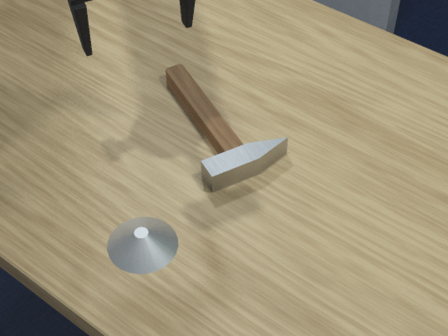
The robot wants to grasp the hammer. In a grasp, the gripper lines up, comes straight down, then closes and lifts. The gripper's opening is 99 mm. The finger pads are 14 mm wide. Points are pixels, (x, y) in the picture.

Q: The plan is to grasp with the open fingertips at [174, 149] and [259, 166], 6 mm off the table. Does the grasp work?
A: No.
